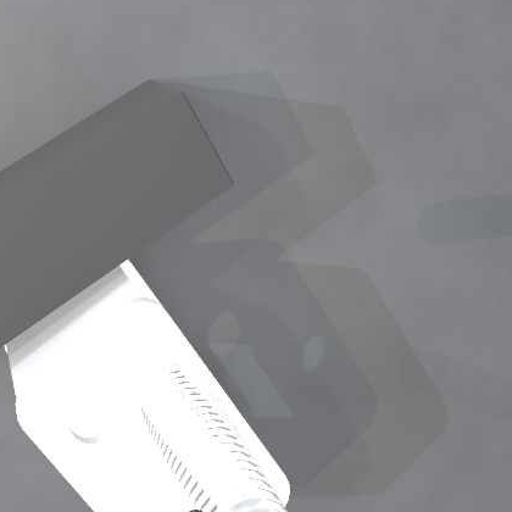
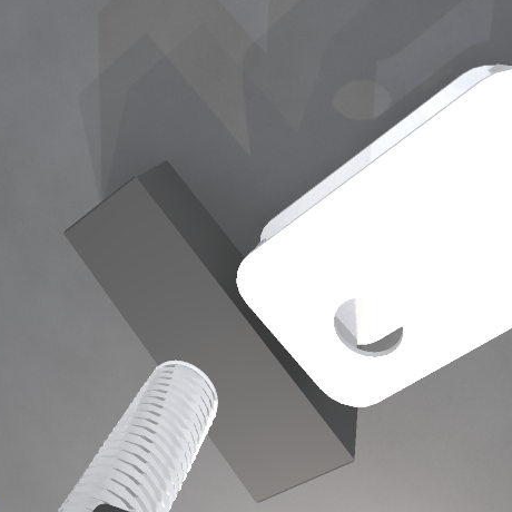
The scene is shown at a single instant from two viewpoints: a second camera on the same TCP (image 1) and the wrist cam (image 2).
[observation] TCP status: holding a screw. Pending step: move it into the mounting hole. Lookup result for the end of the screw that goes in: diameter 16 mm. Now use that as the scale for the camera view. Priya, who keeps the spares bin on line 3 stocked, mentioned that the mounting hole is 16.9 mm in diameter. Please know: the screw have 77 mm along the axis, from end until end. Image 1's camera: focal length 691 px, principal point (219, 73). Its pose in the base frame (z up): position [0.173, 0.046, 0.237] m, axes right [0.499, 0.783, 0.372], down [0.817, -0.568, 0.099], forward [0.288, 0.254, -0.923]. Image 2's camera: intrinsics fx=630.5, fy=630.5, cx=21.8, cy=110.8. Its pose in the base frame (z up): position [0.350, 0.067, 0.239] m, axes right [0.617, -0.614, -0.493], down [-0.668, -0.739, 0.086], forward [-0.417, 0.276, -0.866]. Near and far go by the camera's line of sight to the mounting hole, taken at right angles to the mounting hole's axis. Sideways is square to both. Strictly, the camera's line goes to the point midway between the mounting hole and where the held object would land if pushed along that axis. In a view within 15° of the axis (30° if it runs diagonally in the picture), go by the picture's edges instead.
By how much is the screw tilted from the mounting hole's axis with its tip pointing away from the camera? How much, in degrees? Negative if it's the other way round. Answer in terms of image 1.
4.6
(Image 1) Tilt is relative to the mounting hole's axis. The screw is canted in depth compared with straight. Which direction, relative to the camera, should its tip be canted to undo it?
Toward the camera
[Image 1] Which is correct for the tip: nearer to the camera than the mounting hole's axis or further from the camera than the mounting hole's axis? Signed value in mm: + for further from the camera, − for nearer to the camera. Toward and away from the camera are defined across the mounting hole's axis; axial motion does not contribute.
-30.7
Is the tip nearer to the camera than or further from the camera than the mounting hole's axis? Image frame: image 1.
Nearer
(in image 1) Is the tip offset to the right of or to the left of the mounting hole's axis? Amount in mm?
Right, 18.6 mm
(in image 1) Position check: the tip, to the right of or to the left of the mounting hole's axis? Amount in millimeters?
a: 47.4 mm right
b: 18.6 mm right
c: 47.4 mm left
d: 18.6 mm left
b
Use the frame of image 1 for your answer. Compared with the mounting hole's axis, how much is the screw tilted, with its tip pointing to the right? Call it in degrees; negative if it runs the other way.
2.6
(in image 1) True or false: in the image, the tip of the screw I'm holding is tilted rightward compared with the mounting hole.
True
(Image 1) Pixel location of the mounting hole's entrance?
(97, 416)
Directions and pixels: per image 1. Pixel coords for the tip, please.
(175, 397)
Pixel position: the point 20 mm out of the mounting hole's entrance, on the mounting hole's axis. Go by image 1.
(113, 458)
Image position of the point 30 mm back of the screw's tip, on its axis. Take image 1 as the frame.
(215, 481)
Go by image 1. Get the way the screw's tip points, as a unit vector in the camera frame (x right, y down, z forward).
[-0.30, -0.04, 0.95]
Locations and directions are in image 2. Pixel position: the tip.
(184, 391)
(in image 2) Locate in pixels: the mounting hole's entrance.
(367, 327)
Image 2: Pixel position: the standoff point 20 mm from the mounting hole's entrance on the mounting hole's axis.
(366, 357)
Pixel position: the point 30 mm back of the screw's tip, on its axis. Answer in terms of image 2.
(135, 476)
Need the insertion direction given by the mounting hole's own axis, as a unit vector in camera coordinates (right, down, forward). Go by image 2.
[0.49, -0.09, 0.87]
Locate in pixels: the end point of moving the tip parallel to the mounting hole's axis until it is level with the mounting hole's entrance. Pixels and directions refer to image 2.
(233, 306)
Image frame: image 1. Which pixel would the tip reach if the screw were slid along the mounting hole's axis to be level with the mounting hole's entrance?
(116, 297)
